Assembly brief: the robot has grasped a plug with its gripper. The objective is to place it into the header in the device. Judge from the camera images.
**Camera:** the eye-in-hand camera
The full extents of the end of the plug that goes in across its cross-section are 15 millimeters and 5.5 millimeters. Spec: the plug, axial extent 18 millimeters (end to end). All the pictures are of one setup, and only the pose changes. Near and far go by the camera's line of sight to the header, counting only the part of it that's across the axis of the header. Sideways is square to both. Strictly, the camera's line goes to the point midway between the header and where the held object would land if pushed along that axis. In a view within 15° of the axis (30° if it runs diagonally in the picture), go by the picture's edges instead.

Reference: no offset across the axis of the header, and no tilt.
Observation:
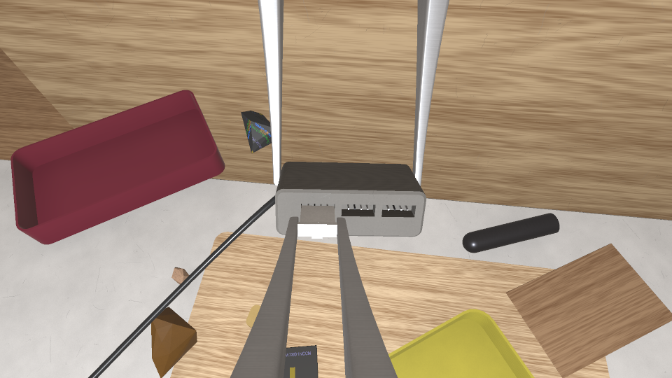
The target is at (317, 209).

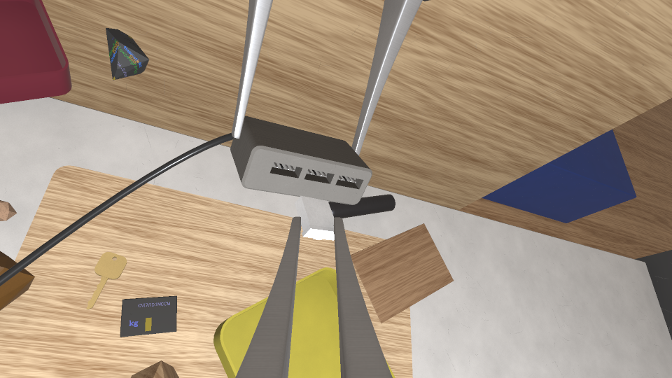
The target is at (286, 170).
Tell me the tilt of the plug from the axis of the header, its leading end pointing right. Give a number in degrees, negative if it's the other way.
8
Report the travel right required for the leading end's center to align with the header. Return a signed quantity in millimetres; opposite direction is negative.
-3.2
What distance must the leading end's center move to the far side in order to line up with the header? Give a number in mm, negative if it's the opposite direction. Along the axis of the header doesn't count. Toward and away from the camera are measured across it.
-3.2
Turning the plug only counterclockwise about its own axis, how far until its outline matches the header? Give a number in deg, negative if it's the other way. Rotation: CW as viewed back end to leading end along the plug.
6
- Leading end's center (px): (311, 201)

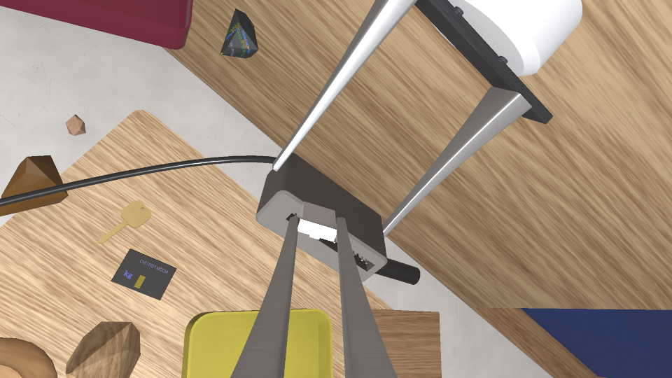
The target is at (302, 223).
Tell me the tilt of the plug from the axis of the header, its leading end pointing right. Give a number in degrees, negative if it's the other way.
-1
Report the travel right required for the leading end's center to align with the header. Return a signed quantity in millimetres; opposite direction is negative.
-6.6
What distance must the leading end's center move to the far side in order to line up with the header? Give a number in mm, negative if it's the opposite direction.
10.9
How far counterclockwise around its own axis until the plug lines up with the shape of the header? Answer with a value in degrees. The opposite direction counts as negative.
-21
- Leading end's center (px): (317, 210)

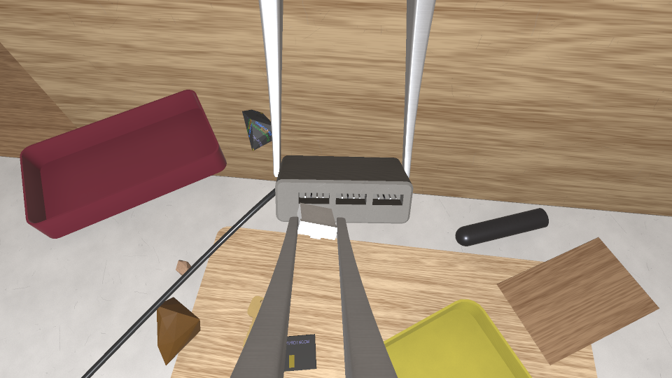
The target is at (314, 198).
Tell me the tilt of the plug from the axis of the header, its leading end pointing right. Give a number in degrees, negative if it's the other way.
-6
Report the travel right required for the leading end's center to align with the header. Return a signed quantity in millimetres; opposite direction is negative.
-0.4
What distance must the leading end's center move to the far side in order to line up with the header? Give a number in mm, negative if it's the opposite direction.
2.8
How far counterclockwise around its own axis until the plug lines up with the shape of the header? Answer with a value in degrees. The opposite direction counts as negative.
14
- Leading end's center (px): (314, 210)

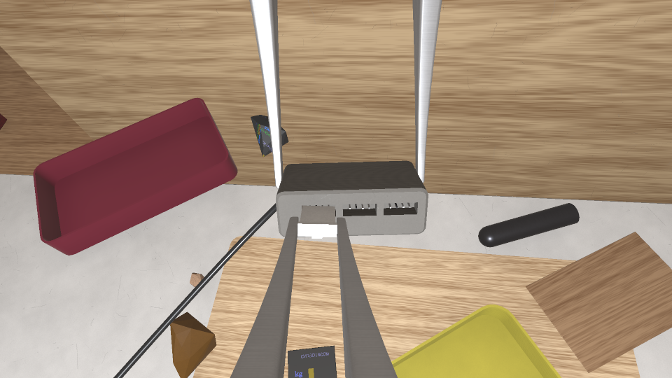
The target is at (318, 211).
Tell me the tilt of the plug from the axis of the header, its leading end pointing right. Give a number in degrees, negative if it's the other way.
0
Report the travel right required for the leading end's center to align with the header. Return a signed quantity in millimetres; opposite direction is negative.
0.1
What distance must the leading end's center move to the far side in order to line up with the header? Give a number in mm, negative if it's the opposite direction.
0.1
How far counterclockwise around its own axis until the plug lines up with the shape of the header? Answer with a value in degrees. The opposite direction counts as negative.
4
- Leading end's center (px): (318, 211)

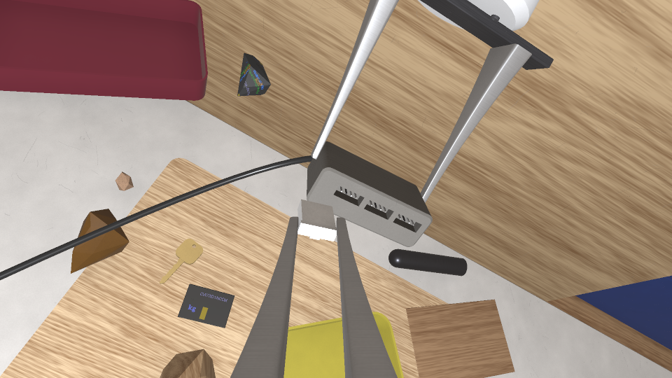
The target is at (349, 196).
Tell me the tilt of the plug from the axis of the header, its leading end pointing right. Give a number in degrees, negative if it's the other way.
-3
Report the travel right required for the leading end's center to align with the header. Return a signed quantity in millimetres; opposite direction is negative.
17.2
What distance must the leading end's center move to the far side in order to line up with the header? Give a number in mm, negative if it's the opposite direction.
11.1
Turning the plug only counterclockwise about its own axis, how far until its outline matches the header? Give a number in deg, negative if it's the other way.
-10
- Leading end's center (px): (315, 207)

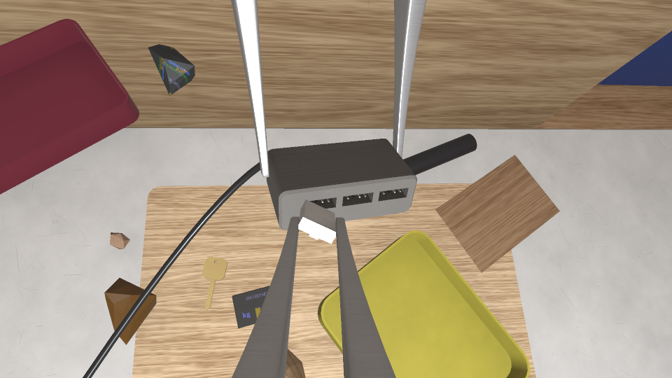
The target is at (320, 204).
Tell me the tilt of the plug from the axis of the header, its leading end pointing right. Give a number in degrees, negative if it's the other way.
10
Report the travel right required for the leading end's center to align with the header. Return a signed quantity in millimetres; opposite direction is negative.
2.3
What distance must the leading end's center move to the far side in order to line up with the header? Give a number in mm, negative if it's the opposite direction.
1.4
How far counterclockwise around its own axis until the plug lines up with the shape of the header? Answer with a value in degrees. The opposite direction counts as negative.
27
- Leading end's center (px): (317, 210)

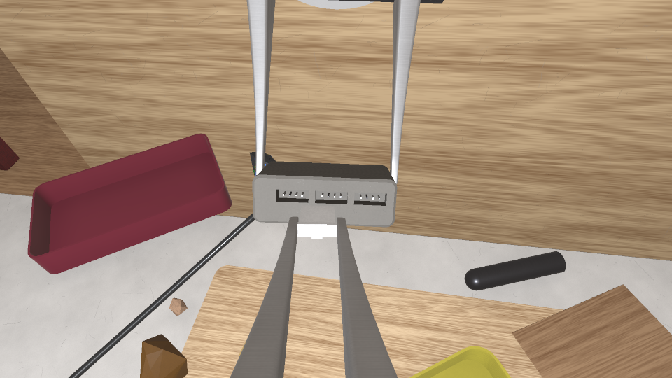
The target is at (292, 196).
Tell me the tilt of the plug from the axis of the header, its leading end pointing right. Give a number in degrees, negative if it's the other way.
-6
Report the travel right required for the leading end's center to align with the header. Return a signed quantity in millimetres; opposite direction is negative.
-13.5
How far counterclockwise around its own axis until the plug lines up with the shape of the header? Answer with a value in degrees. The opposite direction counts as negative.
0
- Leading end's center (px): (317, 210)
